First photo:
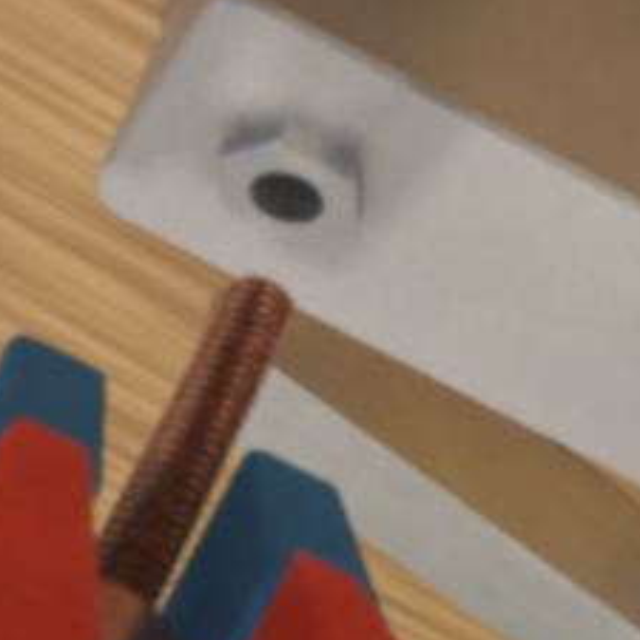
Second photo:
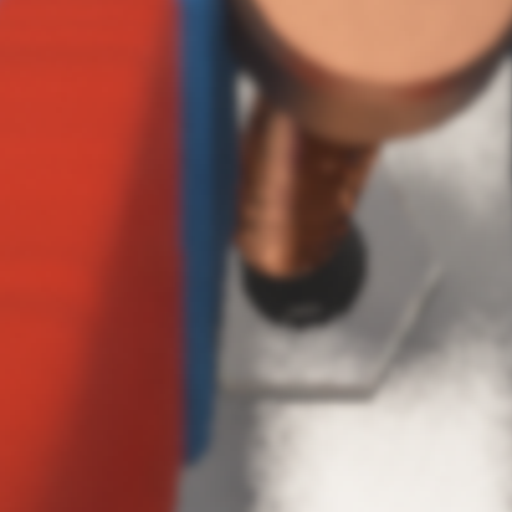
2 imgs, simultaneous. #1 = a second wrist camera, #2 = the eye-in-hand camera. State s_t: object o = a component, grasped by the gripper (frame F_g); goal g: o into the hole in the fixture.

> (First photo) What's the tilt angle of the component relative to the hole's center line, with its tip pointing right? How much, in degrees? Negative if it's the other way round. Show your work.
Tip at [263, 299]
20 mm back along its center line: [164, 497]
If it were straight, that would be at [193, 517]
The difference has a component of 34.1 px left
At about 14.11 px/mm, that's 34.1 / 14.11 = 2.4 mm
Its tail end leans asin(2.4 / 20) = 7° that way, so its tip points right
Answer: 7
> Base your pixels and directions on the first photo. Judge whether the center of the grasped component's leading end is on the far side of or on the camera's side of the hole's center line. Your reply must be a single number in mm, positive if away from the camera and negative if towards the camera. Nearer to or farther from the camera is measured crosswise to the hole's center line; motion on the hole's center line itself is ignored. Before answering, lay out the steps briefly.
The first photo: tip at [263, 299], hole at [286, 198]
The second photo: tip at [284, 210], hole at [303, 262]
Let g be the gap along the axis, d the offset away from the first photo's camera, and s the offset to the right in the first photo
s ≈ 0.7 mm
In the first photo it looks 8.3 mm out along the axis: 0.77 g + 0.64 d = 8.3
In the second photo it looks 2.3 mm out along the axis: 0.26 g + 0.96 d - 0.13 s = 2.3
Solving: g = 11.2 mm, d = -0.6 mm
Answer: -0.6
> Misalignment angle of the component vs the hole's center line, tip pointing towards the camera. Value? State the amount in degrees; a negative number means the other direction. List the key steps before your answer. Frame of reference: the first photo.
If it were straight, the component would be seen about 55° from end-on
It's seen about 52° from end-on
Its tail end leans 55 - 52 = 3° towards the camera, so its tip points away from the camera
Answer: -3
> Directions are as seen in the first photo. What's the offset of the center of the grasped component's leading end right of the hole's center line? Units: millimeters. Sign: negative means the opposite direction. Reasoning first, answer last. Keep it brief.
Tip at [263, 299], hole at [286, 198]
Gap along the axis ≈ 11.2 mm
Pushed straight in, it lands at [295, 197]
Its miss has a component of 8.5 px right
Scale that way ≈ 11.82 px/mm
Offset = 8.5 / 11.82 = 0.7 mm
Answer: 0.7
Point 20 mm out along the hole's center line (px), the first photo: [224, 389]
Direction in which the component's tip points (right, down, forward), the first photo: [0.41, -0.62, 0.66]
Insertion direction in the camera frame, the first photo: [0.31, -0.70, 0.65]
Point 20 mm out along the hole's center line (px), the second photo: [292, 135]
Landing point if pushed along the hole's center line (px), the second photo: [291, 276]
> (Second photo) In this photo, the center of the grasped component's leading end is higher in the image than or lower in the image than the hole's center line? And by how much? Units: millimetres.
Lower, 0.7 mm
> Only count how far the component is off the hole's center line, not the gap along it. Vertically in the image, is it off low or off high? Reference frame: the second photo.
Low
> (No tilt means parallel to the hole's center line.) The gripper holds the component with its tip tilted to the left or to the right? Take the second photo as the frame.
The tip is tilted to the left.
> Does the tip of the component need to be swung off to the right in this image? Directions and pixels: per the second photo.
Yes.
